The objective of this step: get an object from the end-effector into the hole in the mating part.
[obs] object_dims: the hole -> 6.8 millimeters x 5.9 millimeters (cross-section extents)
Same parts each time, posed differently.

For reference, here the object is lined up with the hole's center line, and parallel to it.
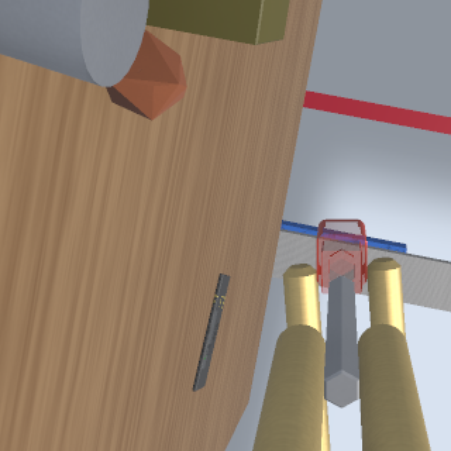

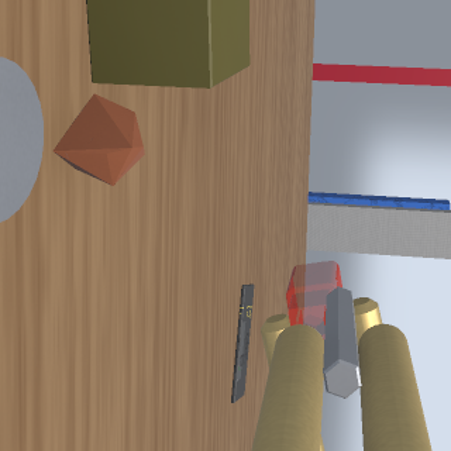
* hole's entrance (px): (311, 327)
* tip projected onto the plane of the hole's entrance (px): (340, 290)

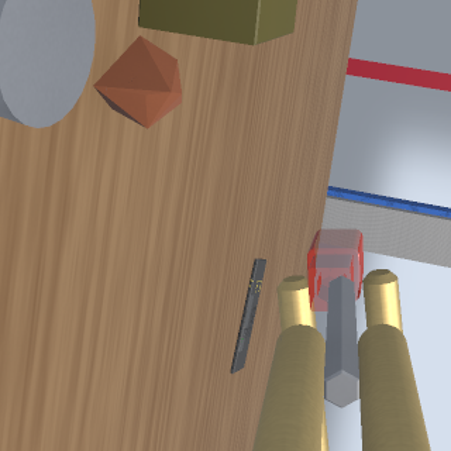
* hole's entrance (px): (330, 289)
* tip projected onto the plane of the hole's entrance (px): (343, 279)

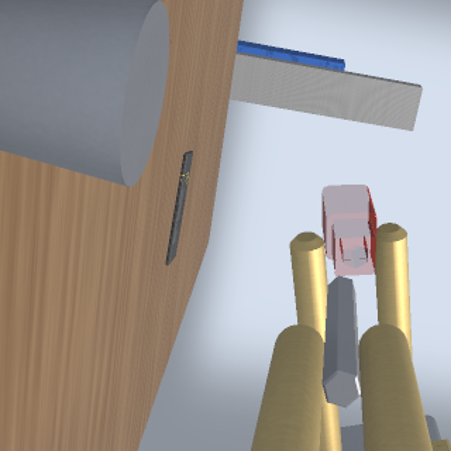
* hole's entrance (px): (355, 256)
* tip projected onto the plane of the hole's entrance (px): (336, 258)

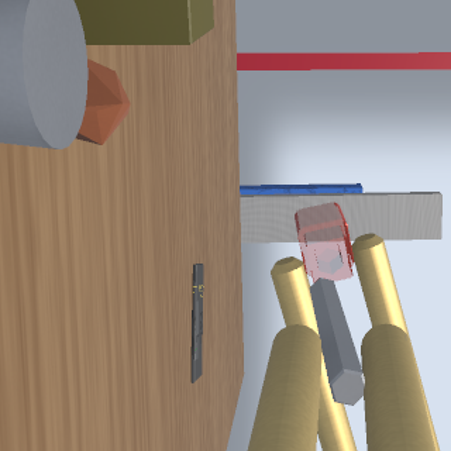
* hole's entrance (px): (329, 261)
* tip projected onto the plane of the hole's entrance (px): (318, 268)
